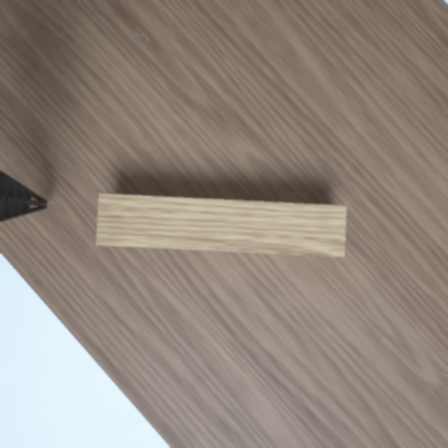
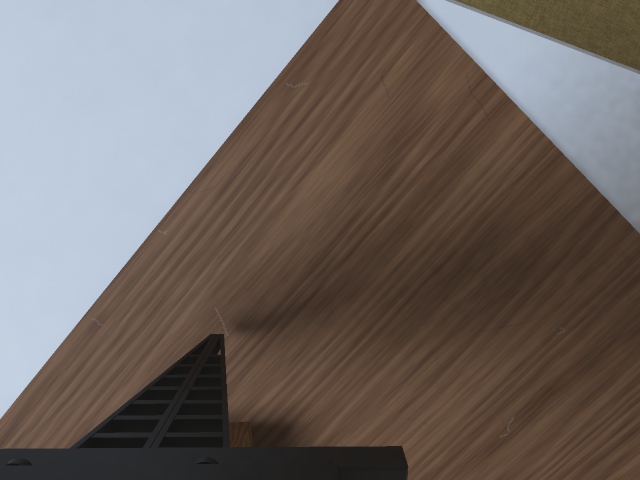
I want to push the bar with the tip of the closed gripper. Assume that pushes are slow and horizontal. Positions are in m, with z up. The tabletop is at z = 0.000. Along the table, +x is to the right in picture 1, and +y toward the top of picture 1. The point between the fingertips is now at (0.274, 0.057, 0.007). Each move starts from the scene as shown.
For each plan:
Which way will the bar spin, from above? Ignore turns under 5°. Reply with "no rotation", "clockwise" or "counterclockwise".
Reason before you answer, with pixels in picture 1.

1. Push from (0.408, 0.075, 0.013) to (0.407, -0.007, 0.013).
Center of mass: (221, 225)
Path: (256, 174) to (254, 308)
Looking along the push, its line passes 0.021 m left of the center of mass.
Pushing on the left turns it clockwise.
Answer: clockwise

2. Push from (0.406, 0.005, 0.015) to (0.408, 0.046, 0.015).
Center of mass: (221, 225)
Path: (254, 288) to (257, 221)
Looking along the push, its line passes 0.021 m right of the center of mass.
Pushing on the right turns it counterclockwise.
Answer: counterclockwise

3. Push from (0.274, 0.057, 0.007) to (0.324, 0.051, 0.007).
Center of mass: (221, 225)
Path: (43, 204) to (123, 214)
The line of the push goes through the center of mass.
That leaves almost no lever to turn it.
Answer: no rotation
